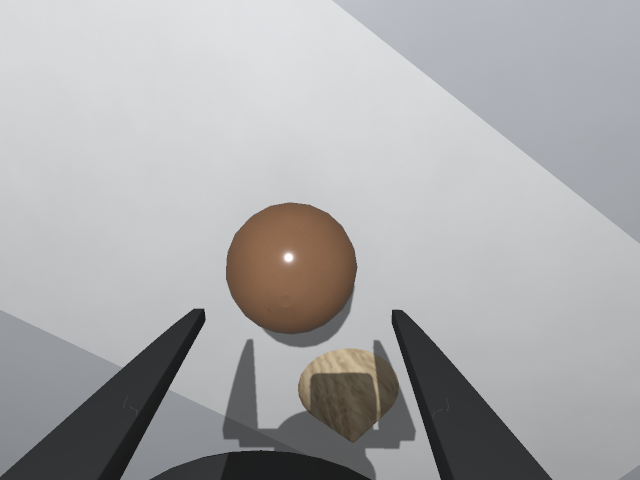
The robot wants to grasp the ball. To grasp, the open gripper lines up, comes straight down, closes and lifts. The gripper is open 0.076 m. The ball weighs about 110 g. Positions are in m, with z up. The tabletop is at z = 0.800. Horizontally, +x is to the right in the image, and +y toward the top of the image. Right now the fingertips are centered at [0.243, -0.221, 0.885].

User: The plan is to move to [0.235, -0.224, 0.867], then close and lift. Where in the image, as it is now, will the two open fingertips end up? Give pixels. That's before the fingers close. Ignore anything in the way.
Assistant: [202, 297] and [366, 298]

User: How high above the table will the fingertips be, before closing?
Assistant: 0.067 m

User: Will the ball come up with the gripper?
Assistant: No.

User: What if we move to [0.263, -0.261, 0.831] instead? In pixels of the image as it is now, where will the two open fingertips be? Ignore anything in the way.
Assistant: [275, 320] and [402, 321]

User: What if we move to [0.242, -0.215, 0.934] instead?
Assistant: [139, 396] and [422, 398]

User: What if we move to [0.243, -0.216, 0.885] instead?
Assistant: [203, 302] and [392, 303]

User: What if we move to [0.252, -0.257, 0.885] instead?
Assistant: [234, 383] and [405, 384]
